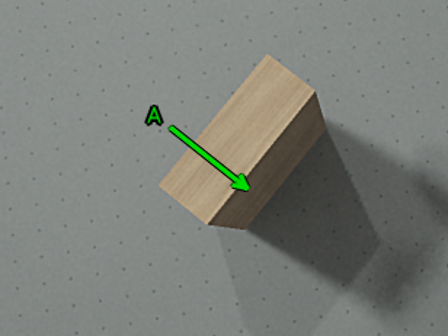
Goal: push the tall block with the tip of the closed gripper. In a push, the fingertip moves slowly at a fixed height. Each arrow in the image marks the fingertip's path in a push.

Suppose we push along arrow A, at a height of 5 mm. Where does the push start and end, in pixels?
From (171, 128) to (246, 187)

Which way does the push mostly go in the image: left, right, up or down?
right

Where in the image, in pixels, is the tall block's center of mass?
(254, 152)

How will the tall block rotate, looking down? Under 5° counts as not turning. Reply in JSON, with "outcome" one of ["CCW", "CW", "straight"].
{"outcome": "CCW"}
